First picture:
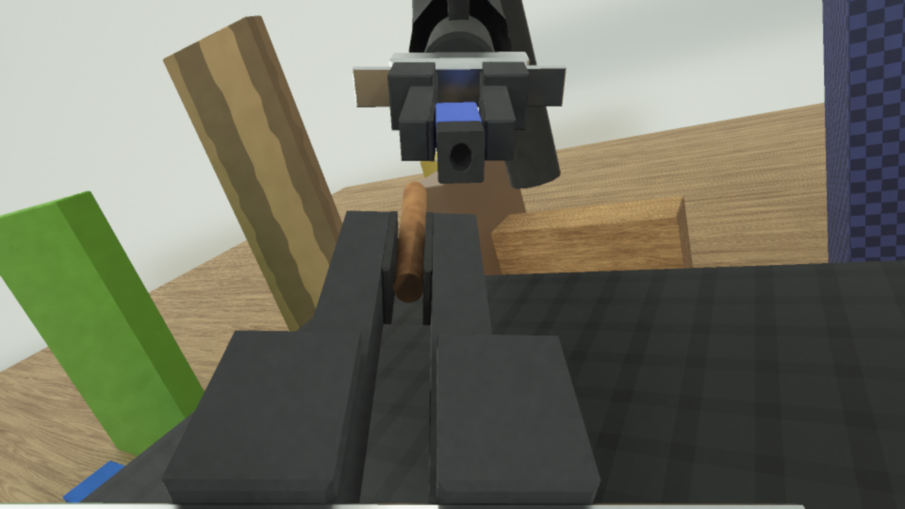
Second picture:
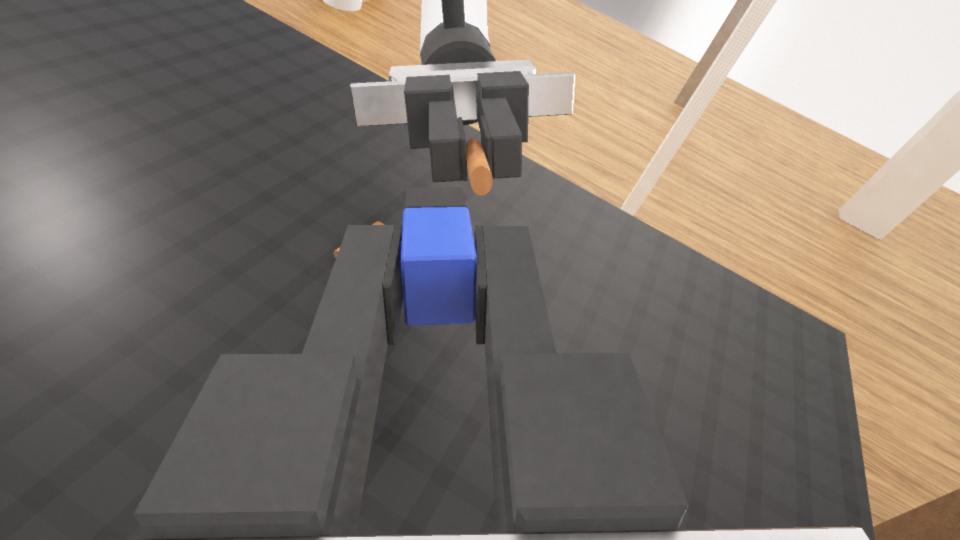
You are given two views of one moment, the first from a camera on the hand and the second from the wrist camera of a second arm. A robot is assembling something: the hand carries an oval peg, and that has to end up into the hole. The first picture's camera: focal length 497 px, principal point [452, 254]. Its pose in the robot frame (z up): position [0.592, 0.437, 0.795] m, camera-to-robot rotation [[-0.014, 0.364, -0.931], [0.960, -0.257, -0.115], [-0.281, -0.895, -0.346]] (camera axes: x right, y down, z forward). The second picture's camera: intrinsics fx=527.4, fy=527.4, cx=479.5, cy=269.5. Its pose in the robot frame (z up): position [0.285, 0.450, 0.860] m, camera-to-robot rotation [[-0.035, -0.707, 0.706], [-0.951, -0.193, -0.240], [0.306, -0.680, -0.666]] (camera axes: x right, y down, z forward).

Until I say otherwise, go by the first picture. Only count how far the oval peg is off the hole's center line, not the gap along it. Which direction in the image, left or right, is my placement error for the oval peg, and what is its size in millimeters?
Left, 17 mm
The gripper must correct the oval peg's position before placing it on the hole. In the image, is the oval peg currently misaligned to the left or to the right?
To the left
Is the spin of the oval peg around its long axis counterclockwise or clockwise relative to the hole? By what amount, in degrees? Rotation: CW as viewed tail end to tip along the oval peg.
3 degrees clockwise
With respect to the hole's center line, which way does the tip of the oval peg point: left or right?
right
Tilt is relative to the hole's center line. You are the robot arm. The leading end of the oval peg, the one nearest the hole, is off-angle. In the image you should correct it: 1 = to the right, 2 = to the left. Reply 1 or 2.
2
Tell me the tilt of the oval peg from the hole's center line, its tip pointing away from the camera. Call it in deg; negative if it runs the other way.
-7
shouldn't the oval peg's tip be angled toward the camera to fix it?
no
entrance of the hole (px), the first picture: [461, 158]
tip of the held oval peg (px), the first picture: [414, 195]
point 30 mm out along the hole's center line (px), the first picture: [466, 193]
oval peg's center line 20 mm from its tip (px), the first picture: [412, 233]
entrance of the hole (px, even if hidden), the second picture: [435, 218]
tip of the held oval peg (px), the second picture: [481, 181]
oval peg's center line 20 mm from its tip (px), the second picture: [477, 165]
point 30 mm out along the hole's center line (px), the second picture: [433, 177]
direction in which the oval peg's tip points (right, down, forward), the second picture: [0.07, 0.44, -0.89]
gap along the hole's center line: 29 mm
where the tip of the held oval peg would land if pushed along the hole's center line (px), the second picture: [490, 220]
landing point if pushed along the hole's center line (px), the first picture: [416, 161]
